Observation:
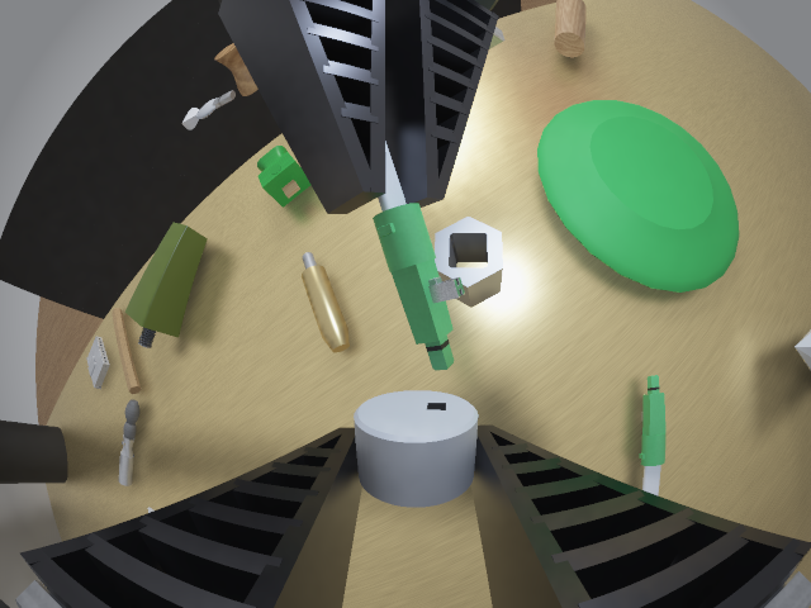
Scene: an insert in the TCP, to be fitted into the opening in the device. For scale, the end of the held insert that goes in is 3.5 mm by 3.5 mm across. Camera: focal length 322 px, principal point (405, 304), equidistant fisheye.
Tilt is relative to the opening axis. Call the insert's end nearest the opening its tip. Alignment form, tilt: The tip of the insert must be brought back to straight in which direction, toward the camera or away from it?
The tip must be brought back 4° toward the camera.
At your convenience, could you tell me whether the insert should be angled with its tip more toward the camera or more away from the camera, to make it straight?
Toward
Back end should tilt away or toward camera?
away
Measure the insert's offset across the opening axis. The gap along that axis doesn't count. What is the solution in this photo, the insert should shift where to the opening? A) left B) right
A
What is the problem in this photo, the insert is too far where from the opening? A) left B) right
B
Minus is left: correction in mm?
-1.6 mm
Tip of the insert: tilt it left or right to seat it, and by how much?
Left by 16°
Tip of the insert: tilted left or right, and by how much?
Right by 16°
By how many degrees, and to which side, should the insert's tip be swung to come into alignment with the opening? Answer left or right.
16 degrees, left
